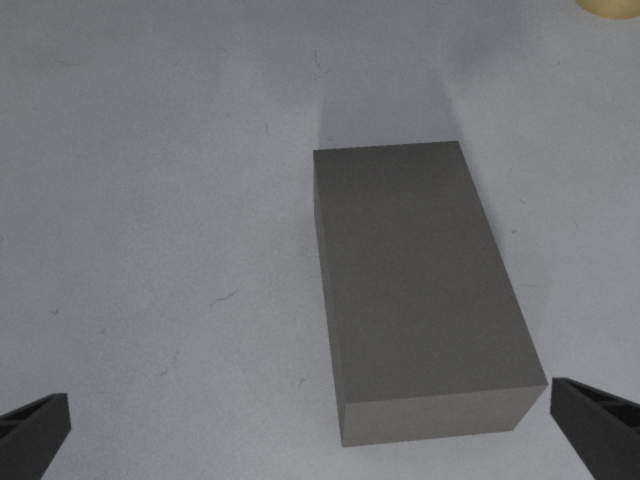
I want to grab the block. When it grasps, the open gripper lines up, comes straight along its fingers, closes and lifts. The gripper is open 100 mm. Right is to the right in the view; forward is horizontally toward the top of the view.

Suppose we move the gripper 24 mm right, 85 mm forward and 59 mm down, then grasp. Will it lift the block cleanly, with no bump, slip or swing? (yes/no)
yes
